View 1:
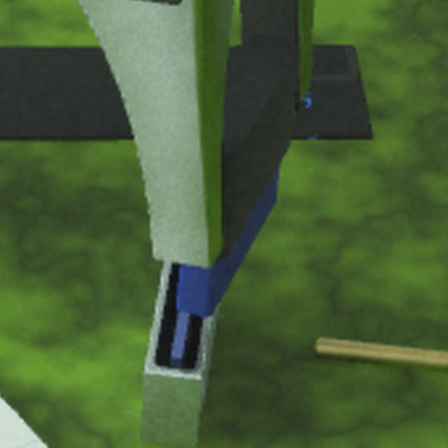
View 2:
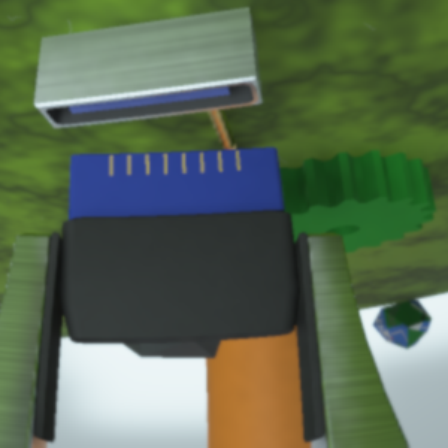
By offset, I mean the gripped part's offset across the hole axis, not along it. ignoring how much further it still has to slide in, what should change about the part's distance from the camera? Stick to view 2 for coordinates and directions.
make it closer
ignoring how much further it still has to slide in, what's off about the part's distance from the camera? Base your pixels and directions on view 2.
it's too far
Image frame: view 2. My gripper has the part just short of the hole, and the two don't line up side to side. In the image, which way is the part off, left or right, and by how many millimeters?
Right, 4.4 mm
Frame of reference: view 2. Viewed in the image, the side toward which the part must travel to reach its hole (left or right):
Left
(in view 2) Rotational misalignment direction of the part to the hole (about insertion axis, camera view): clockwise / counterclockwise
clockwise
